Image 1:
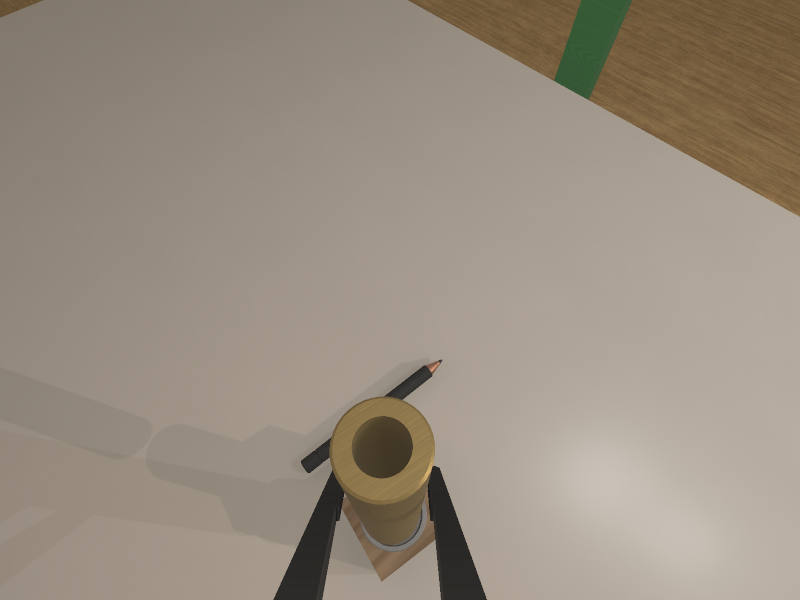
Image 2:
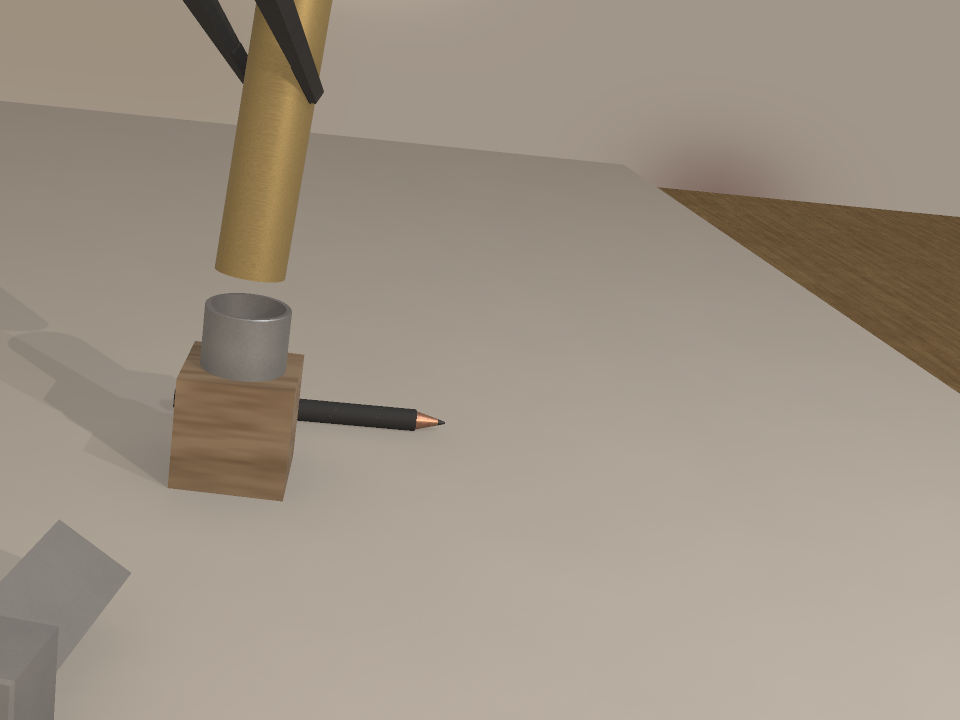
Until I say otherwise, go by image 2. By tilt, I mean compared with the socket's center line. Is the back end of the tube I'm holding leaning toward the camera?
No.
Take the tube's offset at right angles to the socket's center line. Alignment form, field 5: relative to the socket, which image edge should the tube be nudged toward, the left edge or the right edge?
Right edge
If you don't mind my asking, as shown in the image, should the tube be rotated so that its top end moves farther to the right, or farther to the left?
Its top end should move 4° farther to the left.
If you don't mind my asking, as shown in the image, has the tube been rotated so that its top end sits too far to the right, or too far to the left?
Its top end sits 4° too far to the right.
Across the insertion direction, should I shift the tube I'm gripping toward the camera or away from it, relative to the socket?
I should shift it toward the camera.
